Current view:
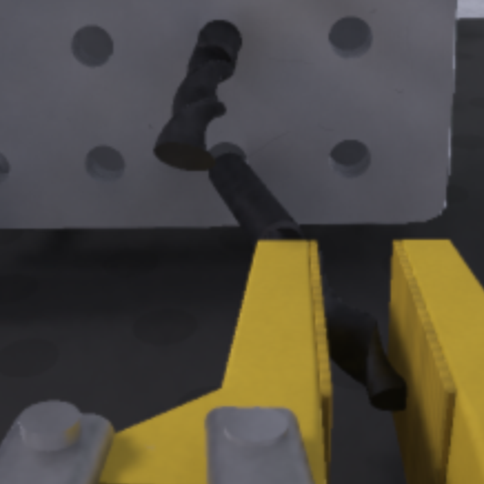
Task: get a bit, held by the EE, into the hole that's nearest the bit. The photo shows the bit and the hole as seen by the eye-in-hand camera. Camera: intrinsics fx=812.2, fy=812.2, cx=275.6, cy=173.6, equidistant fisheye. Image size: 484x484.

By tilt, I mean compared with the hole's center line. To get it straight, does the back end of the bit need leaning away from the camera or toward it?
Away from the camera

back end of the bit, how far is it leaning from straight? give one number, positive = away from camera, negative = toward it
-5°

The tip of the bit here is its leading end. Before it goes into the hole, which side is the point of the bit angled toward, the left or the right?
It's angled toward the left.
